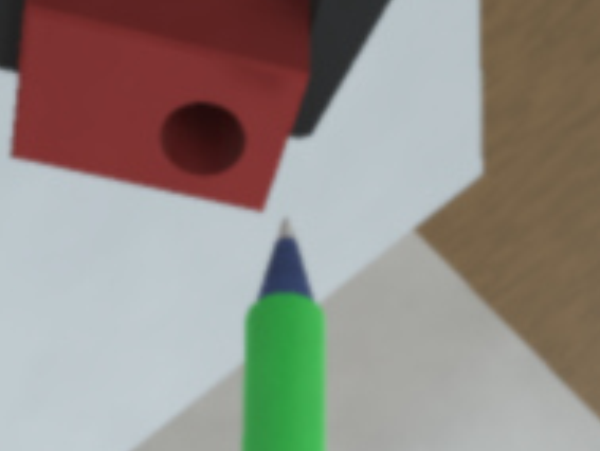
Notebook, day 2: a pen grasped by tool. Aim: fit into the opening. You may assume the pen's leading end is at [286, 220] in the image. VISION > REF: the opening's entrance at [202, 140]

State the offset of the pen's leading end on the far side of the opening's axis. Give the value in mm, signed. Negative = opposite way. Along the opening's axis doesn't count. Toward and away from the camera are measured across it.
0.3

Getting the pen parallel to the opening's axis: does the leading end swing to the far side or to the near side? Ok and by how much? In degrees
Far side, 5°

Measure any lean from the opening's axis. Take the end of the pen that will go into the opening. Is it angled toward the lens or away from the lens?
Toward the lens
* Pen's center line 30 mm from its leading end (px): [283, 417]
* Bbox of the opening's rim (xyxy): [159, 102, 245, 175]
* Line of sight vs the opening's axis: 39°
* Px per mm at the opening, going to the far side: 6.4
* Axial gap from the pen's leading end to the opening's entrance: 14.1 mm
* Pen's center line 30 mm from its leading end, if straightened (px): [285, 403]
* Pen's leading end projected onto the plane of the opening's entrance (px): [286, 144]
